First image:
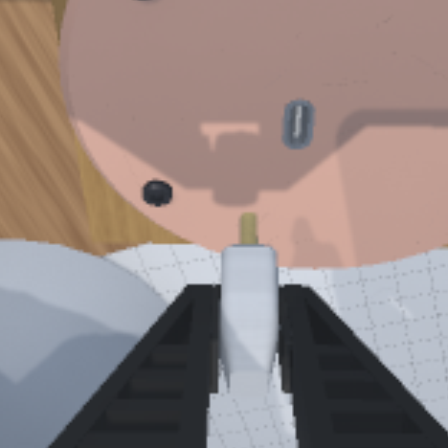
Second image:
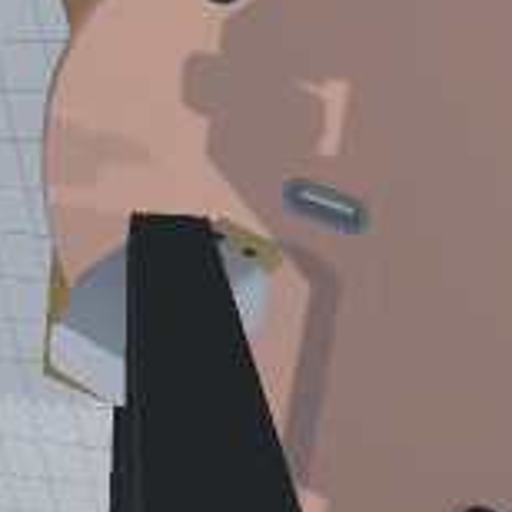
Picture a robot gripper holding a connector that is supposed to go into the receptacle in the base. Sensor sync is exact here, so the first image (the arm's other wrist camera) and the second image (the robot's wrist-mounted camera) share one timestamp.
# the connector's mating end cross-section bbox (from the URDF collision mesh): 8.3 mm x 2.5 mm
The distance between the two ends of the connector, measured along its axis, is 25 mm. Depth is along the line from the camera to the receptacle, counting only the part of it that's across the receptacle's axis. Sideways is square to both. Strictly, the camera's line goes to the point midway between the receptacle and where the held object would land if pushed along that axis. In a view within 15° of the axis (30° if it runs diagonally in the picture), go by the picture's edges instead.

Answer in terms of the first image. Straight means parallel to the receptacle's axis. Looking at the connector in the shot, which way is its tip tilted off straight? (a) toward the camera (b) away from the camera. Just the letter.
a
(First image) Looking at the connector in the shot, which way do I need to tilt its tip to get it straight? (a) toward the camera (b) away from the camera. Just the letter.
b
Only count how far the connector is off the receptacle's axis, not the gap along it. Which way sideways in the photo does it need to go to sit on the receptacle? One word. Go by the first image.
right
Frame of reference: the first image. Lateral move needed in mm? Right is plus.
8.4 mm
